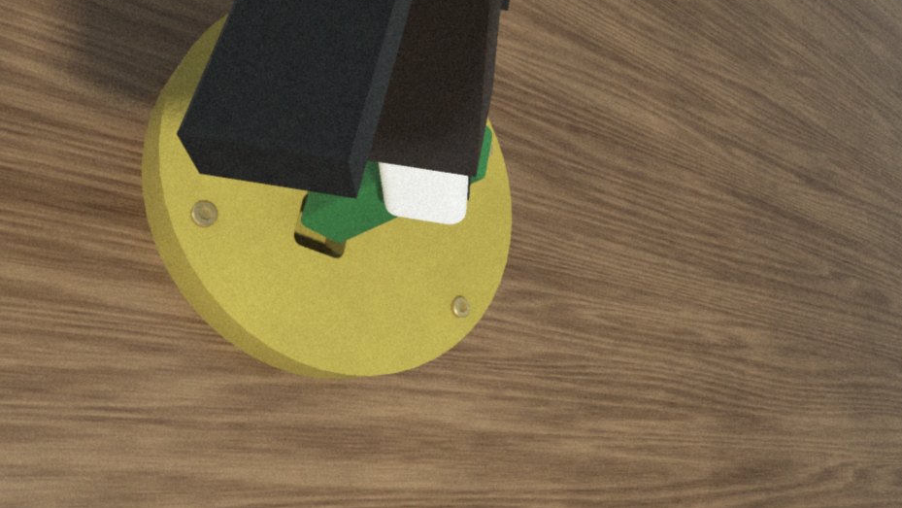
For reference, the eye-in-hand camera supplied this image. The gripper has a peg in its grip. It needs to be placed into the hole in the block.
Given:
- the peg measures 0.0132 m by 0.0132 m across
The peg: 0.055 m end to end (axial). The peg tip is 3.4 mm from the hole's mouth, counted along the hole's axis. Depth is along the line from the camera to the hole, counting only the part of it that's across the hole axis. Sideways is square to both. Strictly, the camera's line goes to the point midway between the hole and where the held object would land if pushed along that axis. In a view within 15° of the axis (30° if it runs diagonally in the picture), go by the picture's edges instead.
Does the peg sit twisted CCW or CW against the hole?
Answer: It sits twisted 5° CW.

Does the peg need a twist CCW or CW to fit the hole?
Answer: It needs a 5° twist CCW.

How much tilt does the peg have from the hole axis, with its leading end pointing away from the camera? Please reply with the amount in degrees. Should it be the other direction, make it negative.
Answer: -5
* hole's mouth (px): (324, 225)
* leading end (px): (327, 212)
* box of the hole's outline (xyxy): [292, 190, 353, 260]
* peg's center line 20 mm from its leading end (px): (370, 190)
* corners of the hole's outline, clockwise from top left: (305, 190), (353, 210), (342, 260), (292, 242)
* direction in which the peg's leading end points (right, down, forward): [-0.65, 0.24, 0.72]
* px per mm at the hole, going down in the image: 3.8
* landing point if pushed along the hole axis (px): (321, 216)
